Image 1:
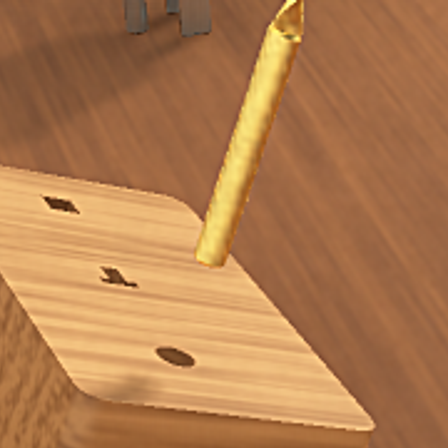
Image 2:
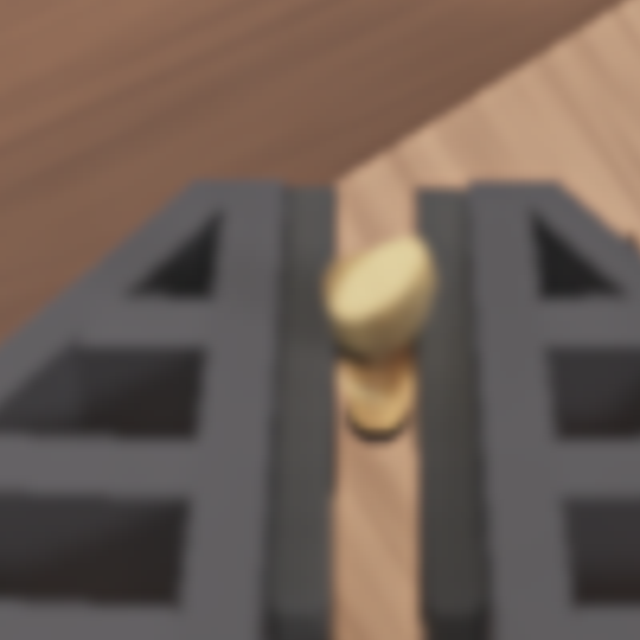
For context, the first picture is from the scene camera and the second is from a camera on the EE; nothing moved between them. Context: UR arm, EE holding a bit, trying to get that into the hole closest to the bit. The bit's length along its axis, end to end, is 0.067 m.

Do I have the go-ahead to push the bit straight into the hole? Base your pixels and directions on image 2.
Yes. It's lined up and straight, so push it straight in.
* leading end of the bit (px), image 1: (208, 261)
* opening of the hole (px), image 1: (175, 356)
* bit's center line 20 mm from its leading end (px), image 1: (258, 112)
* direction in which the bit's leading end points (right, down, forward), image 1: [-0.35, 0.83, 0.43]
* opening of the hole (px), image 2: (377, 413)
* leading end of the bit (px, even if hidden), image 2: (377, 403)
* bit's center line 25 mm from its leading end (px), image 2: (377, 374)
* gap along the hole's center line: 13.5 mm
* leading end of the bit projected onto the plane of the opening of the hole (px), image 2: (377, 414)
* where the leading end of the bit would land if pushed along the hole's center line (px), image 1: (176, 357)
